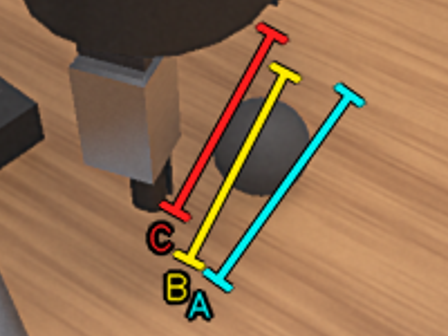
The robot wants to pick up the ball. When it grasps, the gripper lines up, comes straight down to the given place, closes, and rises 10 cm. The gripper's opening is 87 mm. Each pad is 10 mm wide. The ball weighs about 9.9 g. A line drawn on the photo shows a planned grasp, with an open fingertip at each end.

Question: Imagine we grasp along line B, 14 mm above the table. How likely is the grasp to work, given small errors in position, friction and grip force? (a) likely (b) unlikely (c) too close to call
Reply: a
